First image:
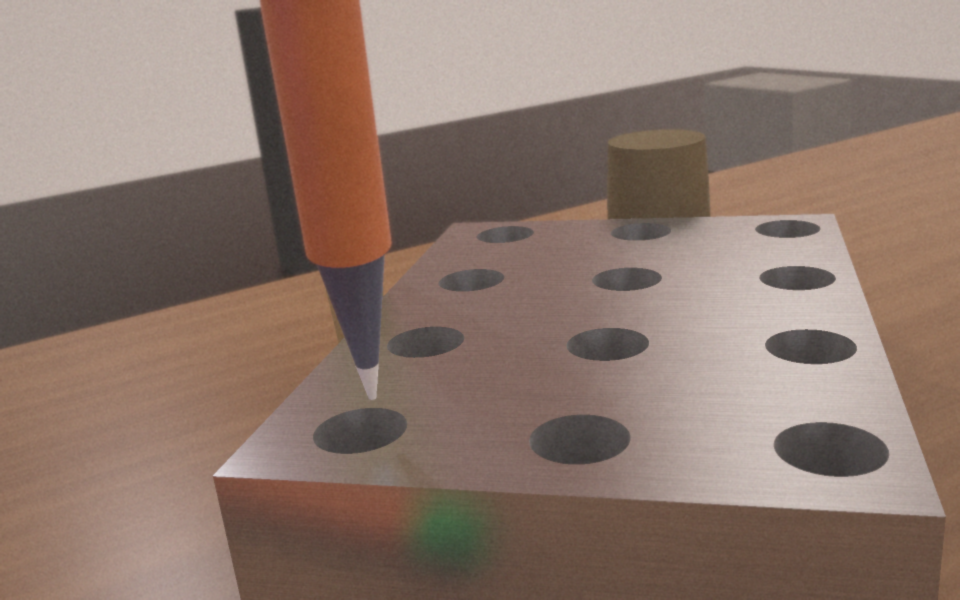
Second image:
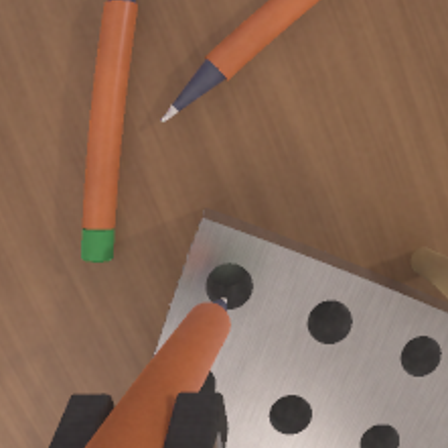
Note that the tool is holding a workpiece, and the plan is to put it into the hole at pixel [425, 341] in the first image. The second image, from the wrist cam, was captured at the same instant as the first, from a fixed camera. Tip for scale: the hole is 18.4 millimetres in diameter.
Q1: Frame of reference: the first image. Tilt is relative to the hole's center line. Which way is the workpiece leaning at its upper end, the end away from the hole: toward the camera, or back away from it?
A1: Toward the camera
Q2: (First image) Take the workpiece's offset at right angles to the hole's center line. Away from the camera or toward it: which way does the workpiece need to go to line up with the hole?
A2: away
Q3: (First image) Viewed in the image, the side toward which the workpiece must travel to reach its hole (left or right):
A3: Right
